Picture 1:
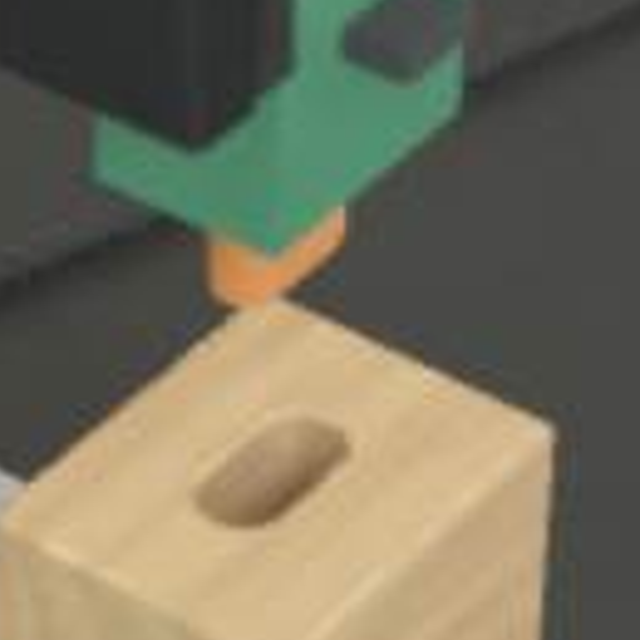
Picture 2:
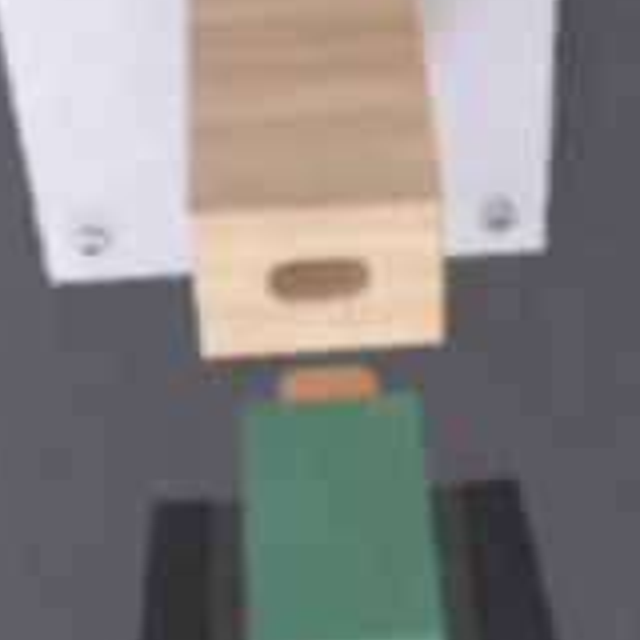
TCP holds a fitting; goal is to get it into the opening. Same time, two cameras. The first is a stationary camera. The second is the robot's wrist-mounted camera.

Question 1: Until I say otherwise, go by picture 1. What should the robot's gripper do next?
It's lined up and straight, so slide it straight in.
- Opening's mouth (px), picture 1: (271, 466)
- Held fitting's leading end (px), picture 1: (275, 261)
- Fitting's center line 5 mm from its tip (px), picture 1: (277, 170)
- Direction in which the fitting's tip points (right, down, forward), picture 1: [0.08, 0.78, 0.61]
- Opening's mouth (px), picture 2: (320, 281)
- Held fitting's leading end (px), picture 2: (327, 381)
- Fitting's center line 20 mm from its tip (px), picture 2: (341, 576)
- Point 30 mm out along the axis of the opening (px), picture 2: (339, 555)
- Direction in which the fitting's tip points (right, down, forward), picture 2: [-0.06, -0.73, 0.68]
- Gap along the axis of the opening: 12.0 mm
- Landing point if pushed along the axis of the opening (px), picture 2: (320, 281)
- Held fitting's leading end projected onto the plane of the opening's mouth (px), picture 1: (271, 466)
